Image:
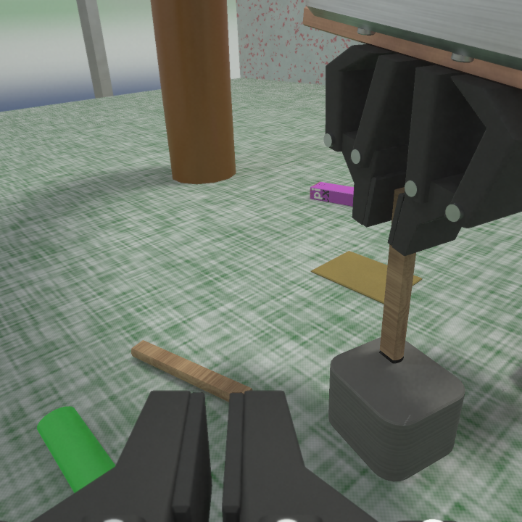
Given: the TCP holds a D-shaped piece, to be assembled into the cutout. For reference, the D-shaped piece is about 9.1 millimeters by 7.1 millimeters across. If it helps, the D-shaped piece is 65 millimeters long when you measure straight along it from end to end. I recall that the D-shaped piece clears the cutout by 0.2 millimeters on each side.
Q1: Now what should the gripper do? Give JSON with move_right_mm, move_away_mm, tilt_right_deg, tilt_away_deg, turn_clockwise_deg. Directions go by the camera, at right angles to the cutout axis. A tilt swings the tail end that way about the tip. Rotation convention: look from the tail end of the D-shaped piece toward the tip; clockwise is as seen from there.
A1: {"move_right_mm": 0.0, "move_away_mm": 0.0, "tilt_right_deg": 0, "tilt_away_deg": 0, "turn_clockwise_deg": 0}
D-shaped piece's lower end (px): (391, 352)
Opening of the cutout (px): (391, 355)
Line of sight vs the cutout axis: 52 degrees
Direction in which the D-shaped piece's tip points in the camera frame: [0.04, 0.89, 0.46]
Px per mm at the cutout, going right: 2.7
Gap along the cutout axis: 1 mm
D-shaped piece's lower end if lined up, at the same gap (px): (391, 352)
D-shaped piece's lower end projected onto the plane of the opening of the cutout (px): (391, 355)
